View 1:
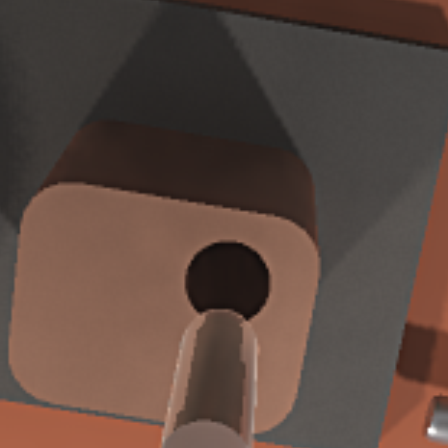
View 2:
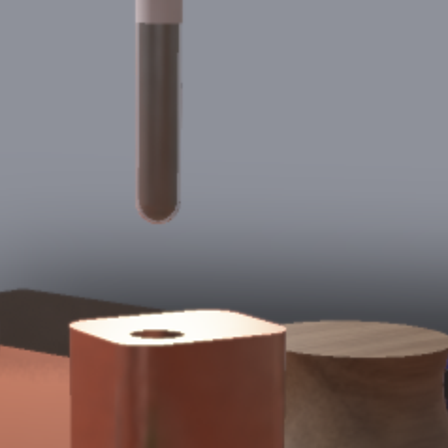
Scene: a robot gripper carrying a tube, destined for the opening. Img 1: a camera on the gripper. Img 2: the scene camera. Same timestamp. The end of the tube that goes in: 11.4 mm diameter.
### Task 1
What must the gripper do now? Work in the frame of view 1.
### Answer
It's lined up and straight, so guide it straight in.
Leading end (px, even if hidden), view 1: [221, 336]
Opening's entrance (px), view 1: [227, 283]
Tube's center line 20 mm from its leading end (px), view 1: [215, 381]
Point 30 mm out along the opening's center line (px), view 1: [220, 339]
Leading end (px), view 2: [157, 223]
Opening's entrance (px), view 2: [157, 334]
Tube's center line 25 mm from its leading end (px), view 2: [158, 124]
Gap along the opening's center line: 28.7 mm
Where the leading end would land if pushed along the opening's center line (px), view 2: [157, 334]
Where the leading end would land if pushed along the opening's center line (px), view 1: [227, 283]
